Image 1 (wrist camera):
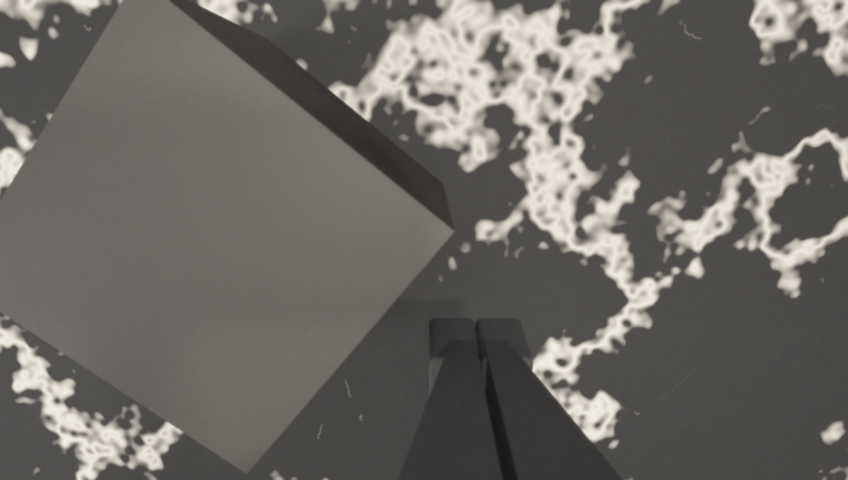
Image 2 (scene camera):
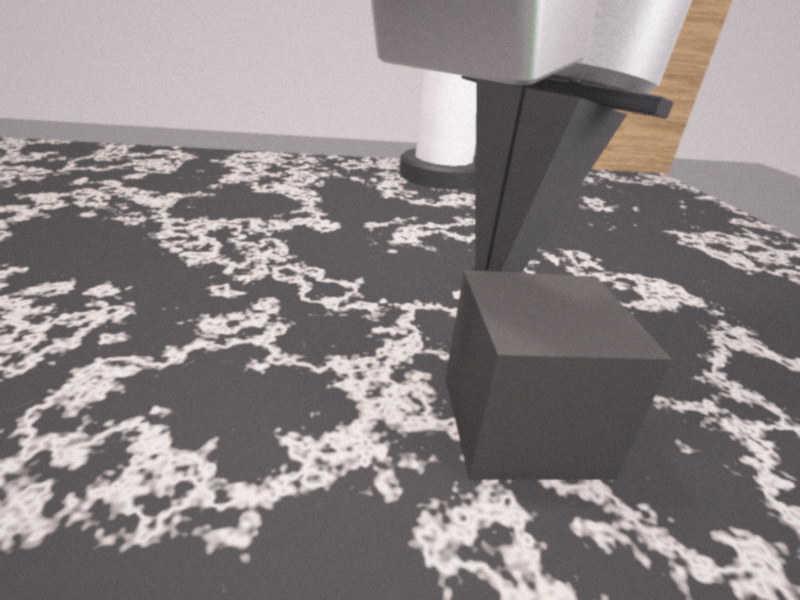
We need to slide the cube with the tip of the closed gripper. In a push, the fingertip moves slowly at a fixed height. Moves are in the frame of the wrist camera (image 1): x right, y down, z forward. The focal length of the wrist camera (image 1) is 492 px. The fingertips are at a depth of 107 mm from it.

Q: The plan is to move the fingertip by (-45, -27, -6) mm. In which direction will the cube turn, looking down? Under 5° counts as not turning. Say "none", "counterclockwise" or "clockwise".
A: none

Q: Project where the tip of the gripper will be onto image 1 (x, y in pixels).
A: (256, 229)
